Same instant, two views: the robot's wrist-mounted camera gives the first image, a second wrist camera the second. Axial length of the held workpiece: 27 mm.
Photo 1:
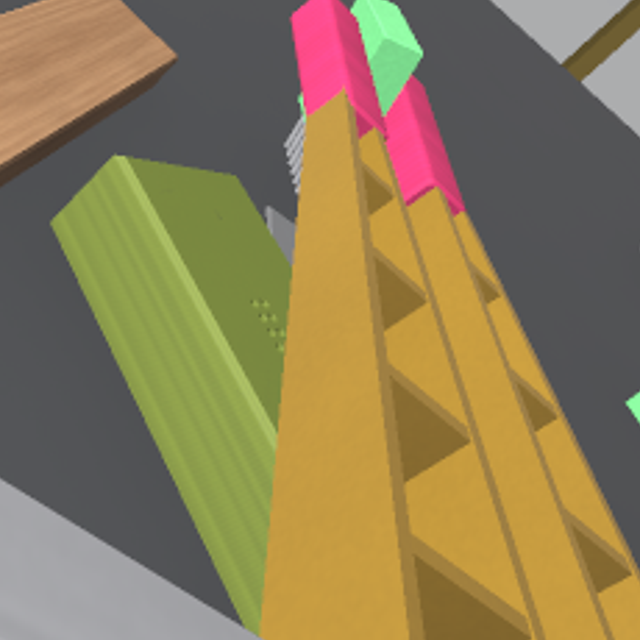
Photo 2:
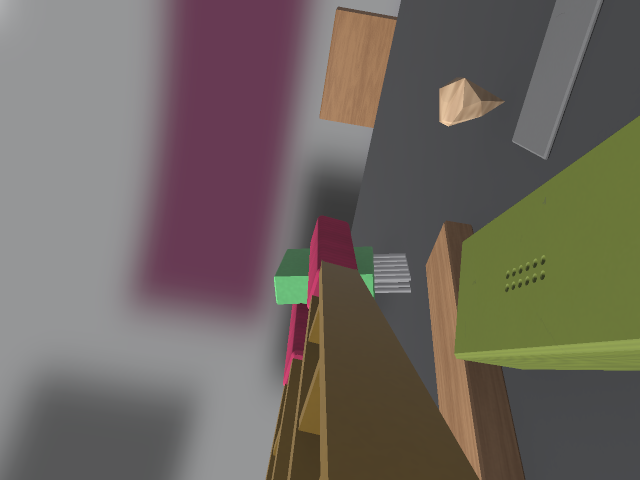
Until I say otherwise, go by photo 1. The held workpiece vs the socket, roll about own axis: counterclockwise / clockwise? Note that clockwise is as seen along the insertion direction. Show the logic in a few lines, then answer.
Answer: Across its tip, its midline runs from (289, 167) to (310, 175)
Matched to the socket, that would run from (291, 171) to (307, 171)
So it's rolled about 34° clockwise
Answer: Clockwise
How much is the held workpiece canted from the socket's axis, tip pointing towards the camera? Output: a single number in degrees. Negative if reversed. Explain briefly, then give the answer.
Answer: If it were straight, the held workpiece would be seen about 69° from end-on
It's seen about 66° from end-on
Its rear end leans 69 - 66 = 3° towards the camera, so its tip points away from the camera
Answer: -3
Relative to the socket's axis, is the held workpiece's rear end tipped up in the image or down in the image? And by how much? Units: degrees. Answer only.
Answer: Up, 13°
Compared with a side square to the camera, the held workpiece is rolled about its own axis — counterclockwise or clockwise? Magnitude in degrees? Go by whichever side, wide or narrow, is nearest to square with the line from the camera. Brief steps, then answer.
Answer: Across its tip, its midline runs from (289, 167) to (310, 175)
Square to the camera, that would run from (289, 165) to (310, 178)
So it's rolled about 23° counterclockwise
Answer: Counterclockwise, 23°
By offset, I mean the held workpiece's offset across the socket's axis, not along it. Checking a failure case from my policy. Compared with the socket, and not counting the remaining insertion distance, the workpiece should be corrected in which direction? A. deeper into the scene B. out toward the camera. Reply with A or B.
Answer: B
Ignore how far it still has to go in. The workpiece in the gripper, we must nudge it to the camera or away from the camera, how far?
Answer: To the camera, 8.8 mm.
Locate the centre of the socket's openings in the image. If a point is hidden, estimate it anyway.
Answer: (280, 339)
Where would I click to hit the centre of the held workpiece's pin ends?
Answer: (299, 171)
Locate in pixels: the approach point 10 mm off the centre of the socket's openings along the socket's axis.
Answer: (328, 297)
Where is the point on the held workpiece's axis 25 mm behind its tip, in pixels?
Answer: (384, 31)
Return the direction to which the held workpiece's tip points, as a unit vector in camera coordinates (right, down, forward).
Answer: [-0.47, 0.82, 0.34]
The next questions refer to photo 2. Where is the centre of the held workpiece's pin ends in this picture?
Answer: (407, 271)
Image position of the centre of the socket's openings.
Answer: (523, 274)
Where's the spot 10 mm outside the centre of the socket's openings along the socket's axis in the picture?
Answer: (467, 265)
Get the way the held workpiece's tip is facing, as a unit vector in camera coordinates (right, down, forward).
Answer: [0.99, -0.03, -0.11]
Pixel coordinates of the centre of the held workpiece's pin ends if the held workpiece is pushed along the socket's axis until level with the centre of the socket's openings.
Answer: (483, 283)
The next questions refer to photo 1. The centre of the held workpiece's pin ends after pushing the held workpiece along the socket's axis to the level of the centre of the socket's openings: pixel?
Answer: (228, 240)
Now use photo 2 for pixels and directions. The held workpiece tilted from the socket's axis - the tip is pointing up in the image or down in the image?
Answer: Up
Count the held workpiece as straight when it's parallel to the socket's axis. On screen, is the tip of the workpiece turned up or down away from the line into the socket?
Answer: up
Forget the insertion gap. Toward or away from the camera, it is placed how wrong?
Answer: Too far away from the camera
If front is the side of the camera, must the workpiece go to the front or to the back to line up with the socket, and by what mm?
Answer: To the front, 17.8 mm.
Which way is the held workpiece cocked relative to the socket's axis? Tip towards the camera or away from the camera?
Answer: Towards
